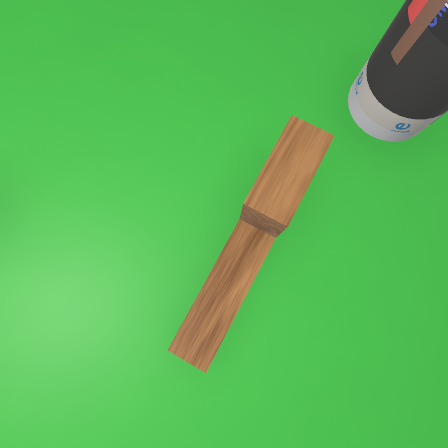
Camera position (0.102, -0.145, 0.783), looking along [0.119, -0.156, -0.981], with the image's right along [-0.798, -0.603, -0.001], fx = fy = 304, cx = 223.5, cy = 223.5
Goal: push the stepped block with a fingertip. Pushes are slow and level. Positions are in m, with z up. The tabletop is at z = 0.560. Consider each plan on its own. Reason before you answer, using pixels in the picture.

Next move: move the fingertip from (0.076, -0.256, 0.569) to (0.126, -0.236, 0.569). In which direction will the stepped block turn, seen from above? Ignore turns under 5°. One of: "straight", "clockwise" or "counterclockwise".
Center of mass: (264, 215)
Path: (344, 184) to (272, 165)
Looking along the push, its line passes 0.042 m right of the center of mass.
Pushing on the right turns it counterclockwise.
Answer: counterclockwise

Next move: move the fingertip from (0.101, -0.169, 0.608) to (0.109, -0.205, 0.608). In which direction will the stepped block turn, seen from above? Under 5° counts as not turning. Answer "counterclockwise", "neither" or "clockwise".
Center of mass: (264, 215)
Path: (251, 251) to (276, 196)
Looking along the push, its line passes 0.001 m right of the center of mass.
That leaves almost no lever to turn it.
Answer: neither
